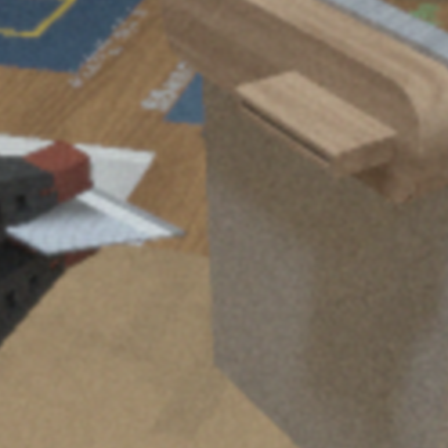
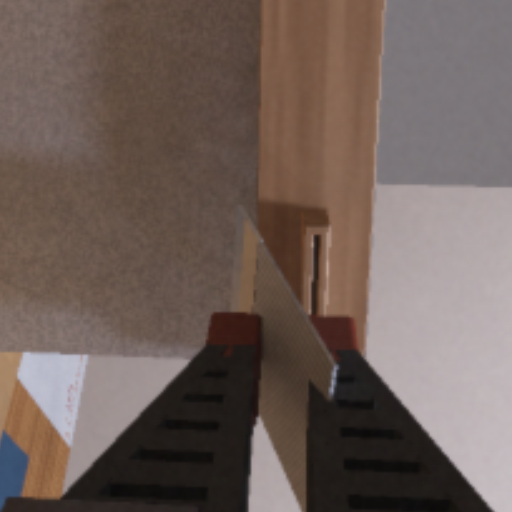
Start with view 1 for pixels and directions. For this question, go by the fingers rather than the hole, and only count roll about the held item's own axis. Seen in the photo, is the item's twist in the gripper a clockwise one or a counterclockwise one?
It's a clockwise twist.
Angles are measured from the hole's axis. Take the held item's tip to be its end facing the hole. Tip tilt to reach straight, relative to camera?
28° toward the camera.
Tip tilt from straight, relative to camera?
28° away from the camera.
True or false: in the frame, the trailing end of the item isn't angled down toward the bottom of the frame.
True
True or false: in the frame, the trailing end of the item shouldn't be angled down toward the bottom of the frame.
False
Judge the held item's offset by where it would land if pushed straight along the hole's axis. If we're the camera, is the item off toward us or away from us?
away from us
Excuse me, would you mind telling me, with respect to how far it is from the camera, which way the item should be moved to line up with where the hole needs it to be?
Nearer the camera
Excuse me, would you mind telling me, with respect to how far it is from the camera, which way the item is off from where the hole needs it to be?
Too far from the camera
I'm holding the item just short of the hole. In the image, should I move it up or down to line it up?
up
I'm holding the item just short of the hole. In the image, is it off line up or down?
down
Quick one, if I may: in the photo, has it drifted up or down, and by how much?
Down, 5 mm
